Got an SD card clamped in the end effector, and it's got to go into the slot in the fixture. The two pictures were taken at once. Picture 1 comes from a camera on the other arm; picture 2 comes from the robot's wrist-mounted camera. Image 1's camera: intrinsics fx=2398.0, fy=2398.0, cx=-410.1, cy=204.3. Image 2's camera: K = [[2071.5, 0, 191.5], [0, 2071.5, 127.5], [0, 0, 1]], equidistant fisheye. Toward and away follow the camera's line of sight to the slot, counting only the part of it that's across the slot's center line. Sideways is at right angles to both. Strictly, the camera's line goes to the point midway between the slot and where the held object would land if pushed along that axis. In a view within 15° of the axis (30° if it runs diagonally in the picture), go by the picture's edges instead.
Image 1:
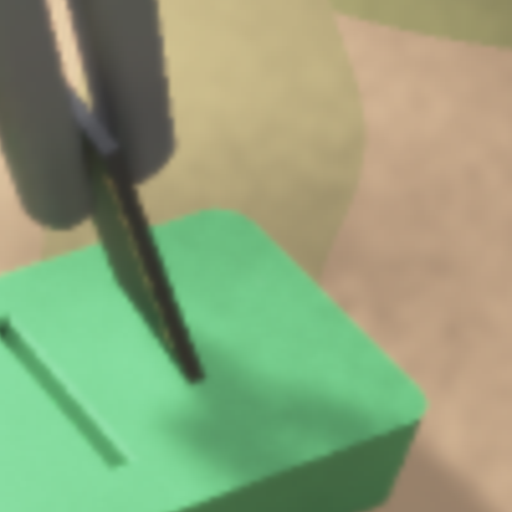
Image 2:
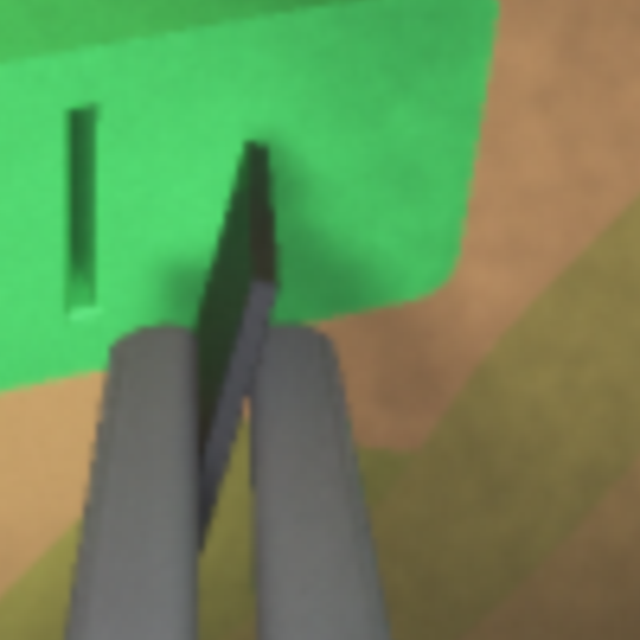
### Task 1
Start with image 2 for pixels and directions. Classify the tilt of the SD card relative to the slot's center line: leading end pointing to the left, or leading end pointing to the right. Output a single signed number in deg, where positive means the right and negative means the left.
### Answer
10.7
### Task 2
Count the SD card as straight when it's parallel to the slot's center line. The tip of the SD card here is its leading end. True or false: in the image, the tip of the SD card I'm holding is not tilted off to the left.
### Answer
True
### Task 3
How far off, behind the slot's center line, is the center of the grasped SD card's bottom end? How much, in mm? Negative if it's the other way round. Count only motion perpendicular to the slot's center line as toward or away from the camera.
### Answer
6
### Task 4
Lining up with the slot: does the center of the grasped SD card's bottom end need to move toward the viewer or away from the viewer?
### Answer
toward
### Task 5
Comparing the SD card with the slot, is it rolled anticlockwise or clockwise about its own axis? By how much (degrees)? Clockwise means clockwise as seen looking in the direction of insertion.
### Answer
15.2° clockwise
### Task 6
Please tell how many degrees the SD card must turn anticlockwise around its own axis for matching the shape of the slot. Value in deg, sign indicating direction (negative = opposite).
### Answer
15.2
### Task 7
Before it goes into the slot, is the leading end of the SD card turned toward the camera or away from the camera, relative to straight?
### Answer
away
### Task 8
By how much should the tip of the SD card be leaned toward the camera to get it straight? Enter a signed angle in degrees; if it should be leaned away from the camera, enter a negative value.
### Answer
26.9°
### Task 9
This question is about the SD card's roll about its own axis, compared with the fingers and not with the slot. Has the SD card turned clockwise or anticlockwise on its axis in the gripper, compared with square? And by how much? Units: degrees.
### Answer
15.2° clockwise
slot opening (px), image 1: (60, 389)
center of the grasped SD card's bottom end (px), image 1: (159, 329)
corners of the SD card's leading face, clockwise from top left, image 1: (115, 282), (131, 274), (207, 379), (189, 387)
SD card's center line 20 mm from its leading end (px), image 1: (107, 190)
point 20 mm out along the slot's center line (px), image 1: (94, 262)
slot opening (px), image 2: (85, 216)
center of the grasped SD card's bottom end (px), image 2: (223, 264)
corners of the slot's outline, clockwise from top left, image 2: (72, 113), (100, 108), (97, 310), (72, 315)
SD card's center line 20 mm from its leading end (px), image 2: (224, 357)
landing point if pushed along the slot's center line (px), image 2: (194, 210)
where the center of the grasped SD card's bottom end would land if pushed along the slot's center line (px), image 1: (145, 375)
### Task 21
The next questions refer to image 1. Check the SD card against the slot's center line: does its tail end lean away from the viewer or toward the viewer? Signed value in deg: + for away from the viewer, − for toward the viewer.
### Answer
0.2
